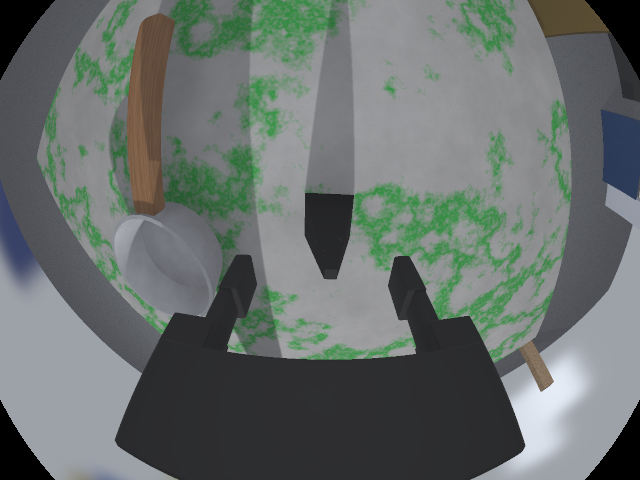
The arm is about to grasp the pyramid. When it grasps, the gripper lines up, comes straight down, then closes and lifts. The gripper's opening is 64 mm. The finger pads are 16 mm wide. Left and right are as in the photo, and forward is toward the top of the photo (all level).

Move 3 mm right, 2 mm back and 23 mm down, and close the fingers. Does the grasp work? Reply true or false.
true

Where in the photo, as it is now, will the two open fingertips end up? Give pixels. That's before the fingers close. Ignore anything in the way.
(270, 248) and (384, 249)

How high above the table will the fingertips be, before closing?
54 mm

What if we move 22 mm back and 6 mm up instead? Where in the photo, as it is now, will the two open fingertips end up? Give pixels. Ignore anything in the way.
(259, 310) and (384, 312)

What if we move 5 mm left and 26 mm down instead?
(257, 242) and (370, 243)
